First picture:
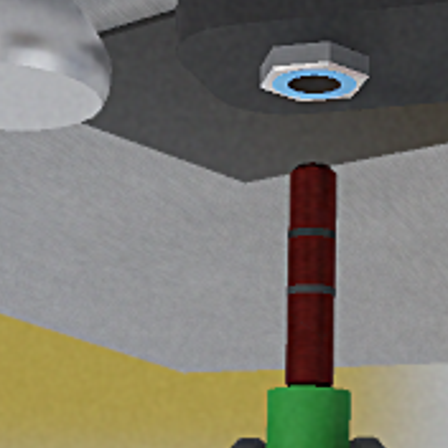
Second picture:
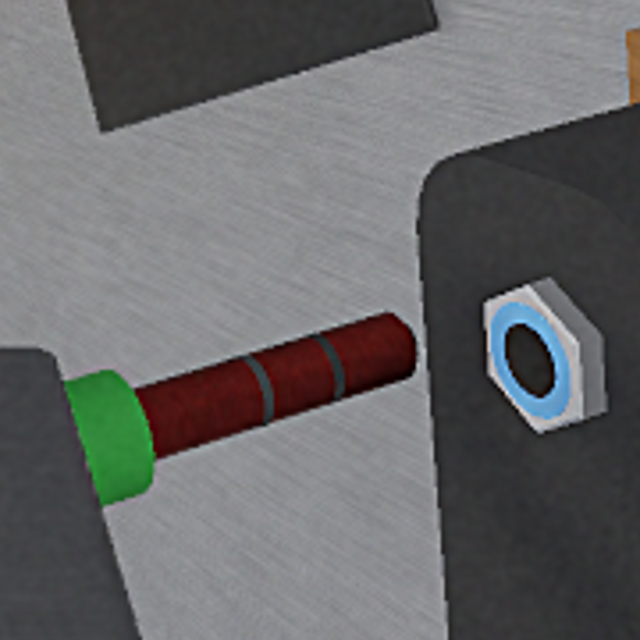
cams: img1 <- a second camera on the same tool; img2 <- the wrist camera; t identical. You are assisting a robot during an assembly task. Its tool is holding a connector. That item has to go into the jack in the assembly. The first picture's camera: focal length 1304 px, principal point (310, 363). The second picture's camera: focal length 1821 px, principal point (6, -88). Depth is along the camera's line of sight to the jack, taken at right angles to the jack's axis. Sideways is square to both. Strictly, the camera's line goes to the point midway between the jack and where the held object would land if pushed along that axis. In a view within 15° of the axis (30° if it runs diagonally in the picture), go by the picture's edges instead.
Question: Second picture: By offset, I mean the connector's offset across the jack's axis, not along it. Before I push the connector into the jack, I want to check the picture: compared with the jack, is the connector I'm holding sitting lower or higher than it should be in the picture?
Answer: higher
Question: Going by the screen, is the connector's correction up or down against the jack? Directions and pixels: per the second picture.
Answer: The correction is down on the screen.
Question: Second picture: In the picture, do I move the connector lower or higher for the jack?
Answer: Move it lower in the picture.
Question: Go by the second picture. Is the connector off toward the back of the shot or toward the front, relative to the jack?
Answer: Toward the back
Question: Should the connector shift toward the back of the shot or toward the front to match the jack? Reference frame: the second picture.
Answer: Toward the front
